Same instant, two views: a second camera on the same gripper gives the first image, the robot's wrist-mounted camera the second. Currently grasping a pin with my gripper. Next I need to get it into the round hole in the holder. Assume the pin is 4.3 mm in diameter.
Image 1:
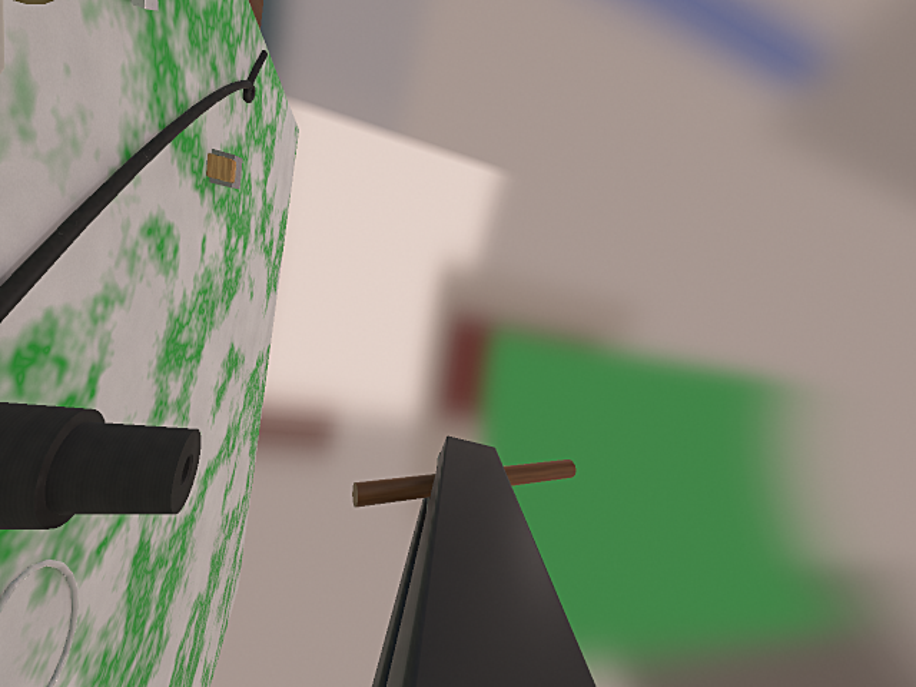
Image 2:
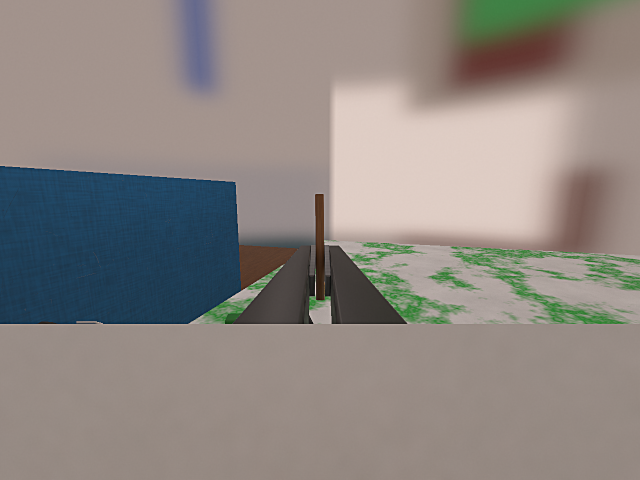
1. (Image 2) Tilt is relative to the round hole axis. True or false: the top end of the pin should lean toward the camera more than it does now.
True

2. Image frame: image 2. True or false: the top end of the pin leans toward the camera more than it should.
False

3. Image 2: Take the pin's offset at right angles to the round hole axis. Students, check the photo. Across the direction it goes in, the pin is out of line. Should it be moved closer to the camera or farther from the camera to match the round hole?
Farther

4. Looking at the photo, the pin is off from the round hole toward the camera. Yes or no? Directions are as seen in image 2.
Yes
